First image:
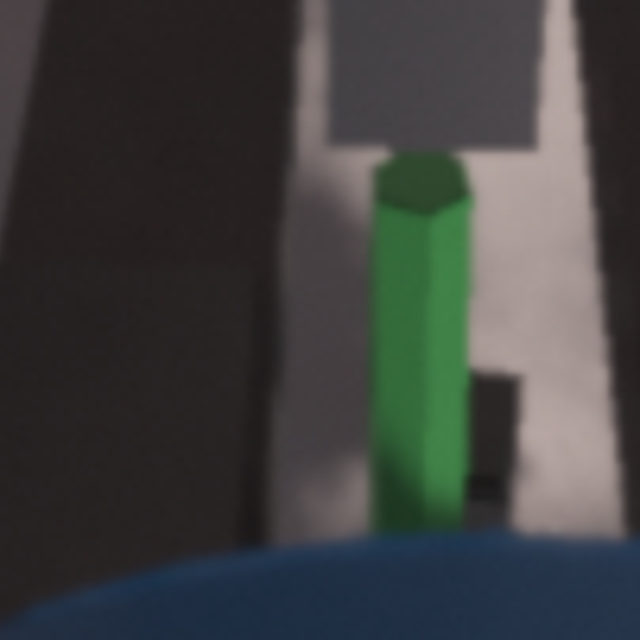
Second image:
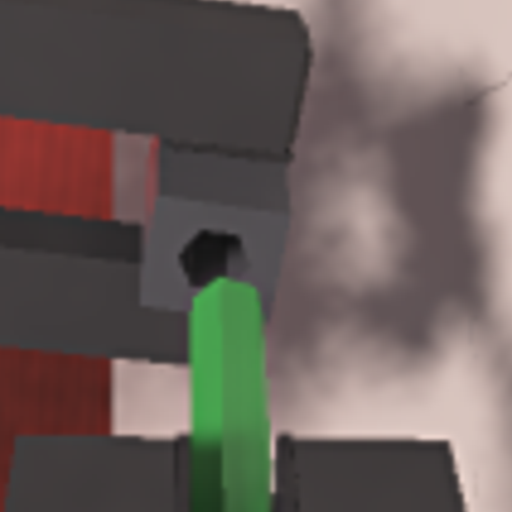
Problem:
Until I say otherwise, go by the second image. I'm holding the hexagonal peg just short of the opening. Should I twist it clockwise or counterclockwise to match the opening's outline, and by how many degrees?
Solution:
Counterclockwise, 9 degrees.
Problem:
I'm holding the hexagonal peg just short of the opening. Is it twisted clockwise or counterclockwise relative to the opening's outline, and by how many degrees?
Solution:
Clockwise, 9 degrees.
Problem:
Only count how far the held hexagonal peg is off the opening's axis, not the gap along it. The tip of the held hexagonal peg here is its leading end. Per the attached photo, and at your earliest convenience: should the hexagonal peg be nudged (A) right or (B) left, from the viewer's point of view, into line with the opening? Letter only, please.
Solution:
B
